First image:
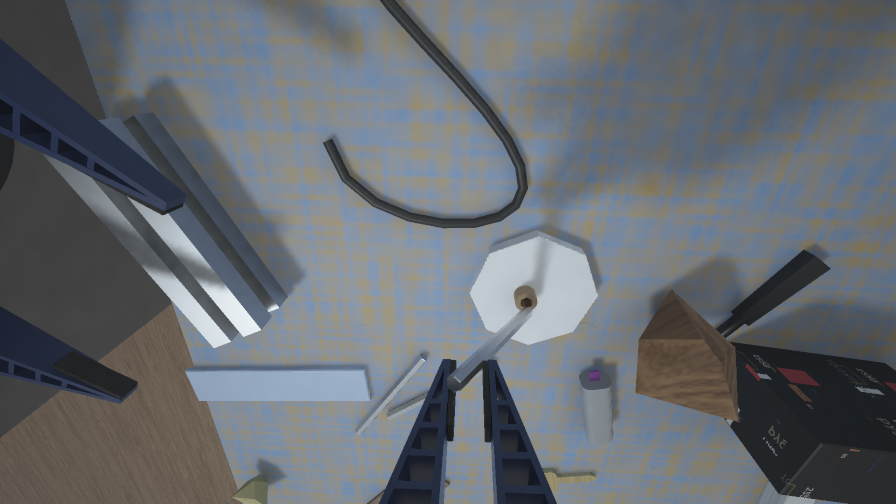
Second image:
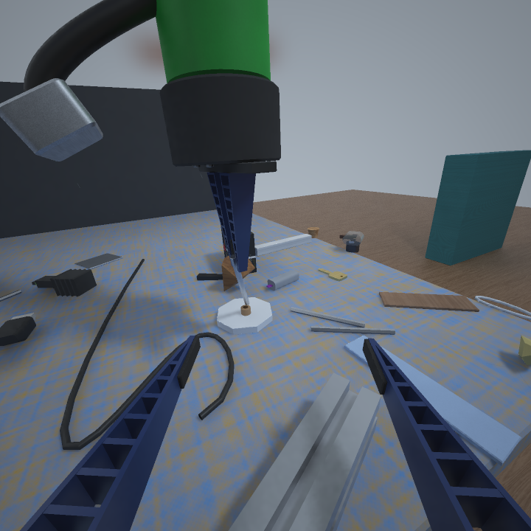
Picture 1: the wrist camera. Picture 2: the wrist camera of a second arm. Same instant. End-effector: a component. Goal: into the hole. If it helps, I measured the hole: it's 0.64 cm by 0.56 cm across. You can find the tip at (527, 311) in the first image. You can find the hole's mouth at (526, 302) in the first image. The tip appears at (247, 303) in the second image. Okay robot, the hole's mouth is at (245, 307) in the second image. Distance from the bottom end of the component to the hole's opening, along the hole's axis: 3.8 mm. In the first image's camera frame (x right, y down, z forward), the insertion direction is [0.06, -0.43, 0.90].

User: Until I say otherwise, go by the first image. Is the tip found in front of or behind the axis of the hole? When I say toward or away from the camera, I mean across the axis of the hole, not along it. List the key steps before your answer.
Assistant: The first image: tip at (527, 311), hole at (526, 302)
The second image: tip at (247, 303), hole at (245, 307)
Let g be the gap along the axis, d the offset away from the first image's camera, and s the offset to the right in the first image
s ≈ -0.4 mm
In the first image it looks 4.3 mm out along the axis: 0.56 g + 0.83 d = 4.3
In the second image it looks 3.9 mm out along the axis: 0.85 g + 0.31 d + 0.43 s = 3.9
Solving: g = 3.8 mm, d = 2.6 mm
Final answer: Behind
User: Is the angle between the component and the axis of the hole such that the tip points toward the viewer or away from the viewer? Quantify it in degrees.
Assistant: Away, 23 degrees
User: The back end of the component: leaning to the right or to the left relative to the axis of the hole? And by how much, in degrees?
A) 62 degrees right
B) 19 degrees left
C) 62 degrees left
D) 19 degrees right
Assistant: B
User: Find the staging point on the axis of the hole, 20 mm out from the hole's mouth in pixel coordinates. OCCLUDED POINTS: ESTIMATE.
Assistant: (532, 328)
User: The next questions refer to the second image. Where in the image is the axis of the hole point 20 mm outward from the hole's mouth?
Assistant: (243, 291)
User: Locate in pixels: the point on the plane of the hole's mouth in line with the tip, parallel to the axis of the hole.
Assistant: (247, 306)
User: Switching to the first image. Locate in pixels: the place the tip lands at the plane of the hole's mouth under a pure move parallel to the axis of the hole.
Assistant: (526, 307)
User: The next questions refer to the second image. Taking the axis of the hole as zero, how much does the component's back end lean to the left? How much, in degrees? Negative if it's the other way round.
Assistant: 6
